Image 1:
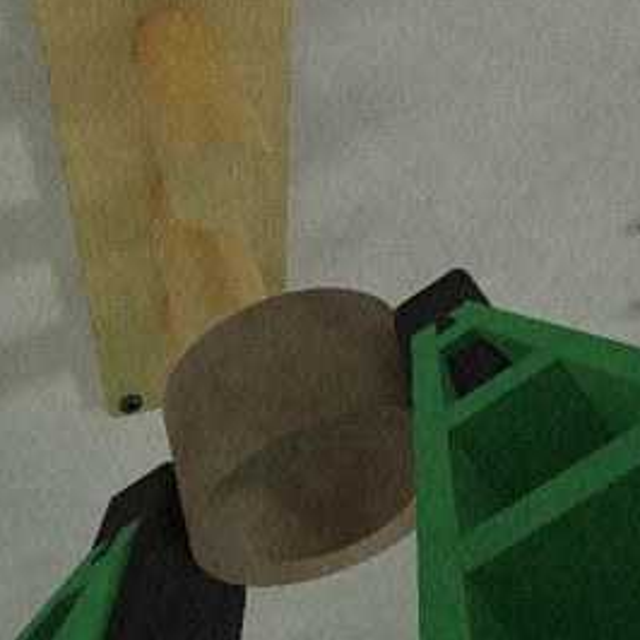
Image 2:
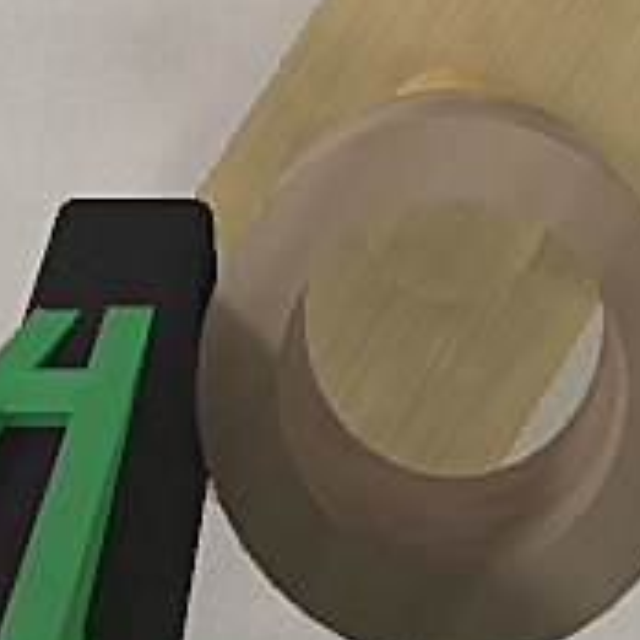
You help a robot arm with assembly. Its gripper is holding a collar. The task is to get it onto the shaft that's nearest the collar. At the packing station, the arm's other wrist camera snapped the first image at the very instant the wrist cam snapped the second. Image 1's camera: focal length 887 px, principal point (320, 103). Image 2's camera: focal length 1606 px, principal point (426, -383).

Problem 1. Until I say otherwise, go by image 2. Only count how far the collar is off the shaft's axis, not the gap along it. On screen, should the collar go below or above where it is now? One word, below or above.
above
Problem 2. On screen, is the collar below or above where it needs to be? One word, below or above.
below
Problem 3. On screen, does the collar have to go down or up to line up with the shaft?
Up
